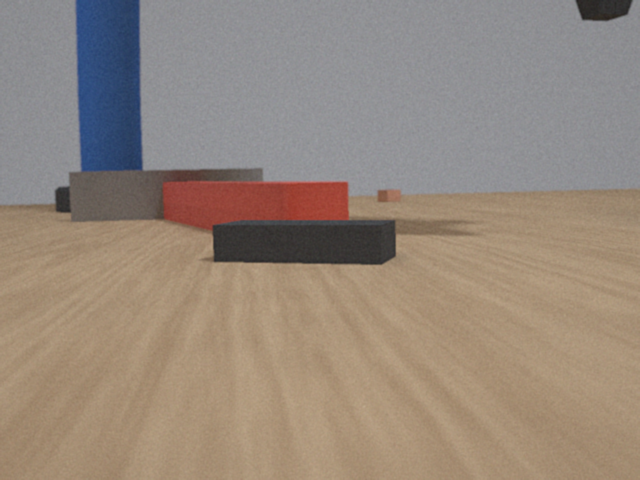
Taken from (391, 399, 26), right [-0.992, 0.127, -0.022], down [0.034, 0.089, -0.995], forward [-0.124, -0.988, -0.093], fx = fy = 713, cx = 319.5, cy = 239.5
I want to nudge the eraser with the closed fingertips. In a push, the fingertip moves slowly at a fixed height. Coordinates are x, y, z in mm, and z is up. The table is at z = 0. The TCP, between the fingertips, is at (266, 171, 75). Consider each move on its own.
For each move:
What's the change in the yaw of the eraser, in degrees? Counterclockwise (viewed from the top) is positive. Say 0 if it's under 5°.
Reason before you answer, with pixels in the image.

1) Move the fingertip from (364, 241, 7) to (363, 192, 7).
Center of mass: (305, 240)
Path: (351, 258) to (326, 238)
Looking along the push, its line passes 6 mm right of the center of mass.
Pushing on the right turns it counterclockwise.
Answer: 24

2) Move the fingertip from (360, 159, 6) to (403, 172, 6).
Center of mass: (305, 240)
Path: (320, 232) to (191, 240)
Looking along the push, its line passes 22 mm right of the center of mass.
Pushing on the right turns it counterclockwise.
Answer: 21

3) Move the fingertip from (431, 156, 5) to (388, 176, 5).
Center of mass: (305, 240)
Path: (109, 240) to (239, 241)
The line of the push goes through the center of mass.
That leaves almost no lever to turn it.
Answer: 0

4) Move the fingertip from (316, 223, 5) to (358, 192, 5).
Center of mass: (305, 240)
Path: (522, 248) to (344, 243)
The line of the push goes through the center of mass.
That leaves almost no lever to turn it.
Answer: 0

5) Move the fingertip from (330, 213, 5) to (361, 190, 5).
Center of mass: (305, 240)
Path: (458, 247) to (331, 243)
The line of the push goes through the center of mass.
That leaves almost no lever to turn it.
Answer: 0
